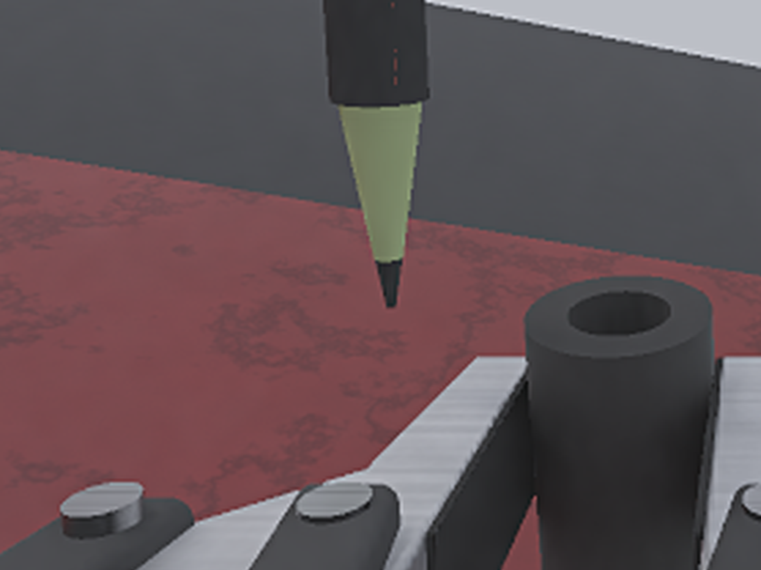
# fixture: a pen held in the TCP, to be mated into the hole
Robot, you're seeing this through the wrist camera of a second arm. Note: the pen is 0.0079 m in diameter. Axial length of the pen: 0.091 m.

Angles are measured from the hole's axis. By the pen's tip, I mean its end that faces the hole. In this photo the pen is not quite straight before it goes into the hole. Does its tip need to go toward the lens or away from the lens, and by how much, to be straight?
Away from the lens, 2.6°

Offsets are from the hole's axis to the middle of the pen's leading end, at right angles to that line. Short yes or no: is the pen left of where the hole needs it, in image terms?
Yes

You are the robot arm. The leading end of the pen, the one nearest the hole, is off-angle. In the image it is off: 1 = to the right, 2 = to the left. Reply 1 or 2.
2
